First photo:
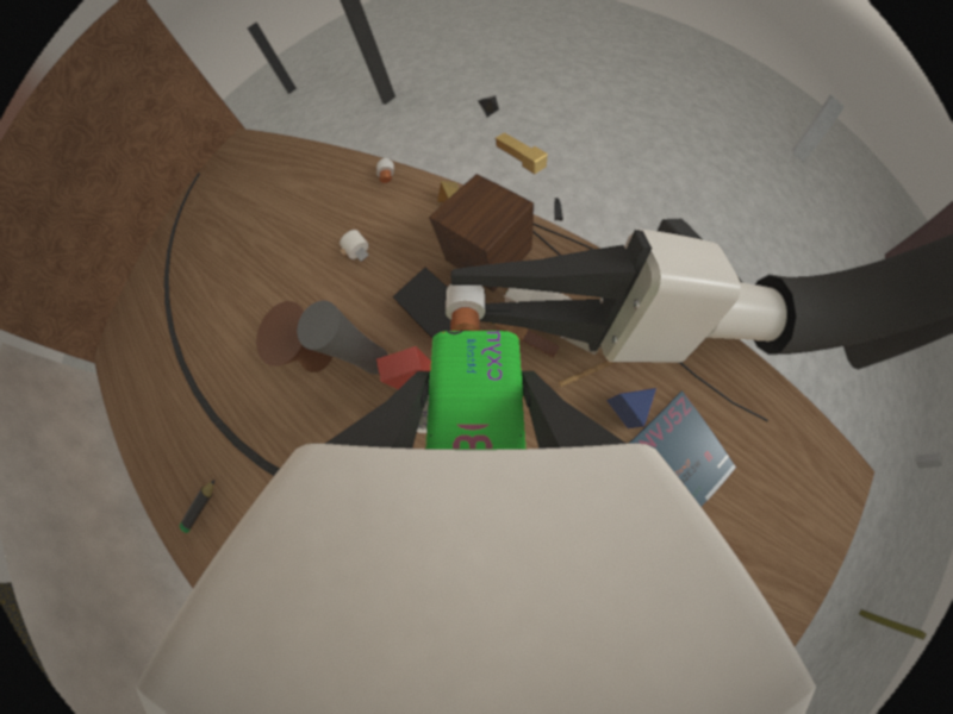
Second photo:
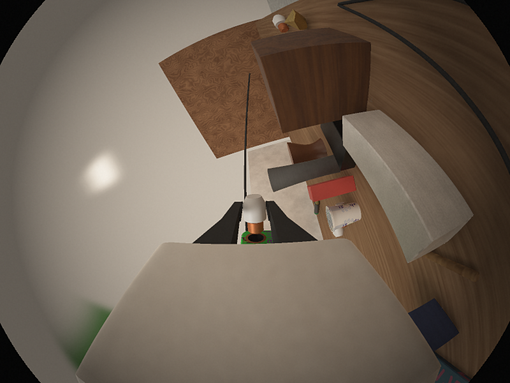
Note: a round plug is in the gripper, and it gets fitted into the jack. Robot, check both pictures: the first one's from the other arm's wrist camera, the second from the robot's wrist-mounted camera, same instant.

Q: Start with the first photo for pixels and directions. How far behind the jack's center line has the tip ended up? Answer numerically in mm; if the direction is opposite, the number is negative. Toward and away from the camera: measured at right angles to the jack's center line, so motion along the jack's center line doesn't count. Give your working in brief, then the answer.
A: The first photo: tip at (465, 334), jack at (464, 345)
The second photo: tip at (256, 231), jack at (255, 237)
Let g be the gap along the axis, d the offset away from the first photo's camera, and s the offset to the right in the first photo
s ≈ 0.0 mm
In the first photo it looks 5.5 mm out along the axis: 0.84 g - 0.54 d = 5.5
In the second photo it looks 0.3 mm across the axis (right is positive): 1.0 d + 0.04 s = 0.3
Solving: g = 6.7 mm, d = 0.3 mm
=> 0.3
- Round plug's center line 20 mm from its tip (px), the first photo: (465, 303)
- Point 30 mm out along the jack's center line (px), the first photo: (465, 299)
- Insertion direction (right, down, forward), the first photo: [0.00, 0.87, -0.50]
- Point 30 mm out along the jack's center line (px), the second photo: (255, 208)
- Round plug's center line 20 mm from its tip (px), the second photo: (254, 212)
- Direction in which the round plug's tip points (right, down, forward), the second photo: [0.06, 0.96, 0.29]
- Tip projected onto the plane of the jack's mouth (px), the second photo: (256, 237)
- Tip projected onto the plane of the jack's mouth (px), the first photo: (465, 345)
